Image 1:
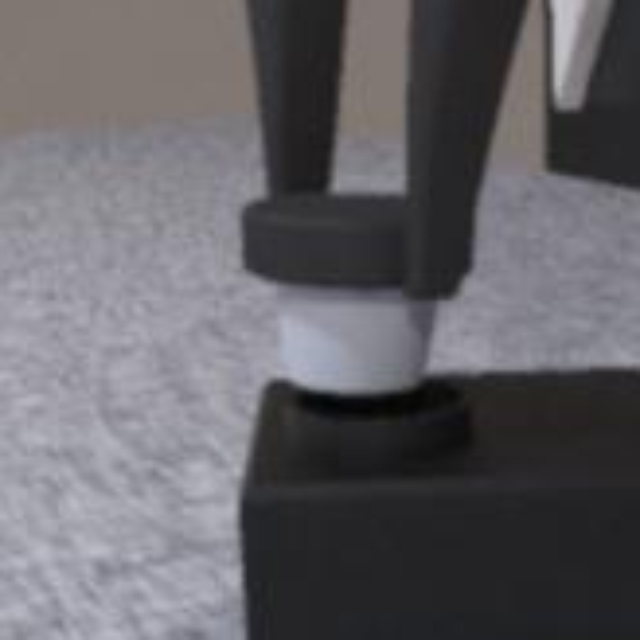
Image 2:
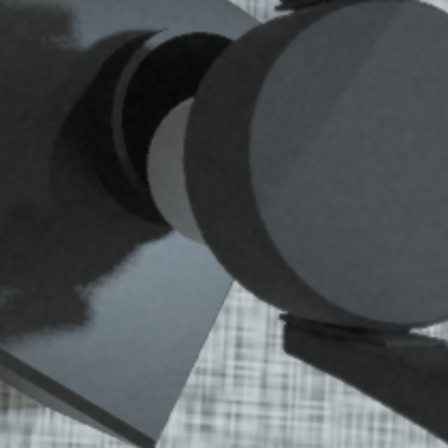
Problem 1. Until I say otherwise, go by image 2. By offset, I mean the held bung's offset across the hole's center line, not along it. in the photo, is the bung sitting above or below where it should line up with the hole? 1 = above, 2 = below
2

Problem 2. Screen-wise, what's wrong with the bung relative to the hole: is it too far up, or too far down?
It's too far down on the screen.

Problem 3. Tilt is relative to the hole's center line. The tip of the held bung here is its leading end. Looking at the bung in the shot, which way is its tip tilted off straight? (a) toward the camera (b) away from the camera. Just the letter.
b

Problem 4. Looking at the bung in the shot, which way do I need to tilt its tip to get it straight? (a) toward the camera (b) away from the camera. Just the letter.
a

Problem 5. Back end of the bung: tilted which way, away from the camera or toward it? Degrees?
Toward the camera, 3.1°
